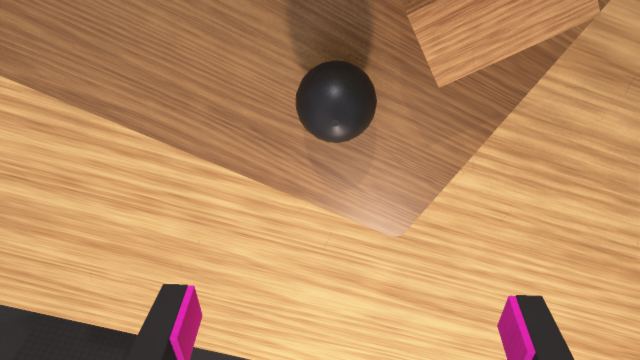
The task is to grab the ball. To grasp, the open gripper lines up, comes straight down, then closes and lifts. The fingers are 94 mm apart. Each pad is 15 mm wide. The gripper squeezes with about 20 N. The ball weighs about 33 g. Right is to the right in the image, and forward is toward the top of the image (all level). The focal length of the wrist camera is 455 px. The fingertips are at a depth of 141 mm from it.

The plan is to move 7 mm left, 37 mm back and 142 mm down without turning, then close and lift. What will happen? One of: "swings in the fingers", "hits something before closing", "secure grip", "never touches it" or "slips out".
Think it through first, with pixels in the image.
Open fingertips: (257, 147) and (411, 150)
Their height above the table: 31 mm
Way in: clear.
The fingers overlap it by 4 mm from their tips.
They meet a corner or a slope.
That's too steep for friction to hold.
Answer: slips out
